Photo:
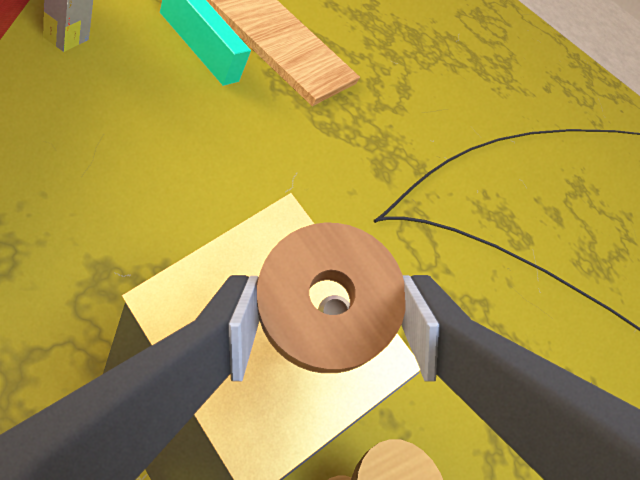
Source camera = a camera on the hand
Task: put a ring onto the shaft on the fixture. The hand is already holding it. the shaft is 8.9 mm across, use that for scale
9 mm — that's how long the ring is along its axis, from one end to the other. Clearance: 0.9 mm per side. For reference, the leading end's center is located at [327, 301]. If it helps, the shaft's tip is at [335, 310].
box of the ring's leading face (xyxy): [257, 236, 396, 373]
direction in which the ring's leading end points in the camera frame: [-0.10, 0.36, 0.93]
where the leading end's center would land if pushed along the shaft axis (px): [325, 306]
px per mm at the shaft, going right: 4.0
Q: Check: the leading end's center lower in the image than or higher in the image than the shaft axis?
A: higher
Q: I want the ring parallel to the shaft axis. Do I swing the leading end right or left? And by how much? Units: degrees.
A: right, 1 deg
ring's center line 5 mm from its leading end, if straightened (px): [329, 296]
